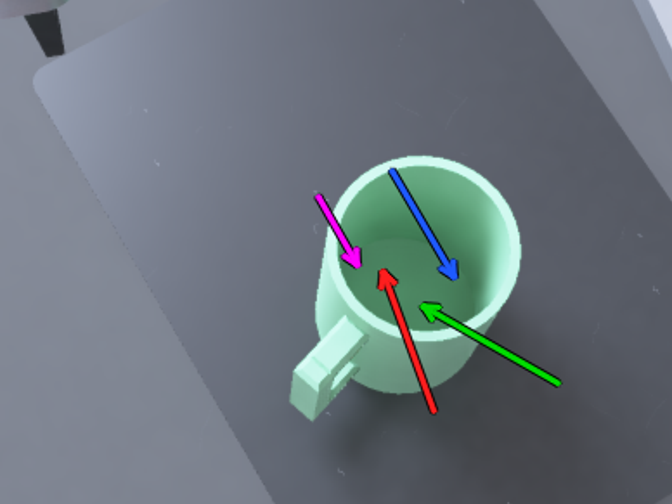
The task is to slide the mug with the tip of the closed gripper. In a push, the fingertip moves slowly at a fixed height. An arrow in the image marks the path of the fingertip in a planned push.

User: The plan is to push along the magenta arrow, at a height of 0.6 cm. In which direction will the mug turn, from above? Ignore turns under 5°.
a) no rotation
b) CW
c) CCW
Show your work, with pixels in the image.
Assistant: The push goes from (318, 196) to (357, 264).
In the image, it goes mostly down.
The center of mass is at (397, 298). Projected to the push's height, it's at (389, 319).
The push's line passes through the center of mass.
Pushing down, through the center of mass, slides it with almost no turn.
Answer: a
